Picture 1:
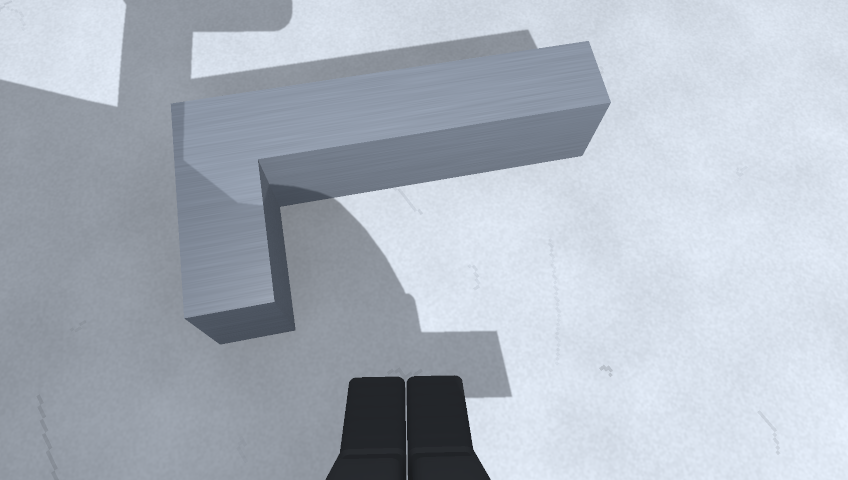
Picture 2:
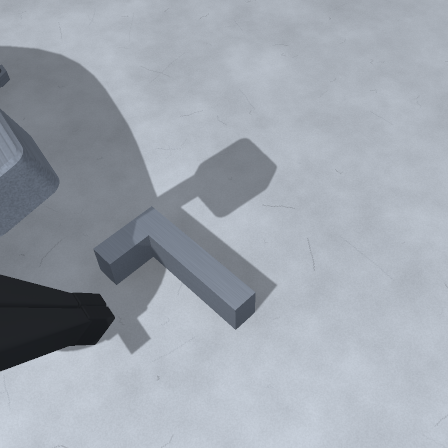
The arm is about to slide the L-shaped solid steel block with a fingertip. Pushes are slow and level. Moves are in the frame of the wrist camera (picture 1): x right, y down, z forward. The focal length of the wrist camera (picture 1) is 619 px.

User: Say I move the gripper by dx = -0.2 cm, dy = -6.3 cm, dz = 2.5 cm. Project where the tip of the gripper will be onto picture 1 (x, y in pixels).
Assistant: (401, 82)

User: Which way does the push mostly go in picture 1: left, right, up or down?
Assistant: up

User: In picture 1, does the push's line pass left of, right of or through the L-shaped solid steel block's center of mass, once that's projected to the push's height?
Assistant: Right of it

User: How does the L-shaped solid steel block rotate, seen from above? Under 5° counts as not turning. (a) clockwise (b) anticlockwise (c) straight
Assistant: b
